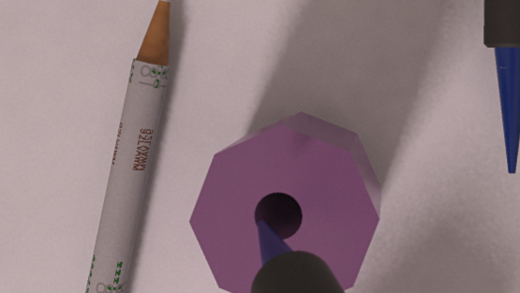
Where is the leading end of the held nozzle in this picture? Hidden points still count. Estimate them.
[261, 224]
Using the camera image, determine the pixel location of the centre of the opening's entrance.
[278, 216]
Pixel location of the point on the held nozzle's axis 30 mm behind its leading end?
[288, 281]
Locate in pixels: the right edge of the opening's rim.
[302, 216]
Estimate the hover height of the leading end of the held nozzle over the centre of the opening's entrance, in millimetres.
10 mm
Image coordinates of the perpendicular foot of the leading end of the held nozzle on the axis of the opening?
[271, 226]
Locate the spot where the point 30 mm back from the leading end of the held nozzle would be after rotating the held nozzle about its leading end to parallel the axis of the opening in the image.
[233, 263]
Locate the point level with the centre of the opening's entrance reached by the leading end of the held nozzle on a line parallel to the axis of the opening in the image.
[268, 214]
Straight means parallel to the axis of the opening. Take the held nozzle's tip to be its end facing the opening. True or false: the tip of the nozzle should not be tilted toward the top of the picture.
True
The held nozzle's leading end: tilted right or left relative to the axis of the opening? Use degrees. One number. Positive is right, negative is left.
-19
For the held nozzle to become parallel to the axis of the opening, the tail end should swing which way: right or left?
left
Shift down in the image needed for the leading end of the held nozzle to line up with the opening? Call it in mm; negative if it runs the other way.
0
